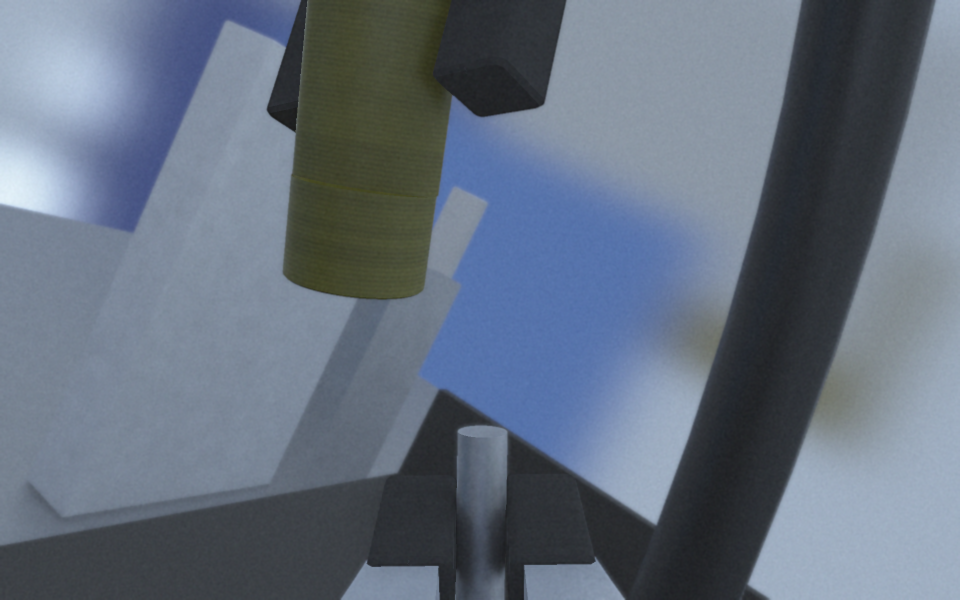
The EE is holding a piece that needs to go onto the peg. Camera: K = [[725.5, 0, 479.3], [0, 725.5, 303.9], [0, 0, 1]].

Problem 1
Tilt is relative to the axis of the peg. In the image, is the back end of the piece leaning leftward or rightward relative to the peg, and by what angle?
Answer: Rightward, 7°

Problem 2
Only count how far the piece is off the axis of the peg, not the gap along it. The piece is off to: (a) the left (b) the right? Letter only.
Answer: a

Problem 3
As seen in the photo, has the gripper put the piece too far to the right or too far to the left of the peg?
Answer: It has put it too far to the left.

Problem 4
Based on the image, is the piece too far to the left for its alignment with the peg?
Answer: Yes

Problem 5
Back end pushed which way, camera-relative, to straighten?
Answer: Away from the camera.

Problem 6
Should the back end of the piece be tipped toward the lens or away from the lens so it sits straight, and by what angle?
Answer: Away from the lens, 11°

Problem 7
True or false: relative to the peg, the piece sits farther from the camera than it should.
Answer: True

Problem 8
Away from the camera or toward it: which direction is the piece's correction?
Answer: Toward the camera.

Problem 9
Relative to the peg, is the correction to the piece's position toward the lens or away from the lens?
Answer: Toward the lens
